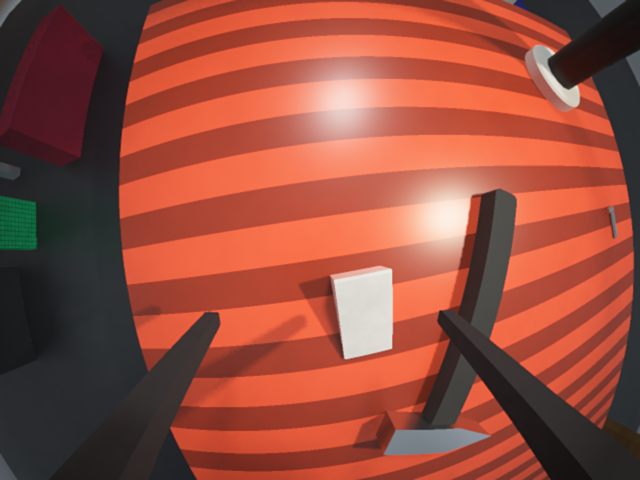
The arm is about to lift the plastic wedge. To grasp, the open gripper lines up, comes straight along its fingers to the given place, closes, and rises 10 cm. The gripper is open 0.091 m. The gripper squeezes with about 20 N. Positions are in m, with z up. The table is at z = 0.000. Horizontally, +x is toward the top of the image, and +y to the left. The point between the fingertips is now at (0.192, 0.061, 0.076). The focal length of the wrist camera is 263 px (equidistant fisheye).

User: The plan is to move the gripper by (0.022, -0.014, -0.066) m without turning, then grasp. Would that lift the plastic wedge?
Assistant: No.
